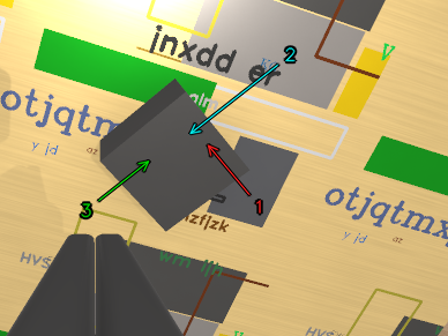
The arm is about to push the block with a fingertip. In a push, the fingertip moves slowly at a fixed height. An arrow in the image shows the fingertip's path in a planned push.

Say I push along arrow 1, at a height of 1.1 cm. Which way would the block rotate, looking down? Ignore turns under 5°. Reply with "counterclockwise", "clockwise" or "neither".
counterclockwise
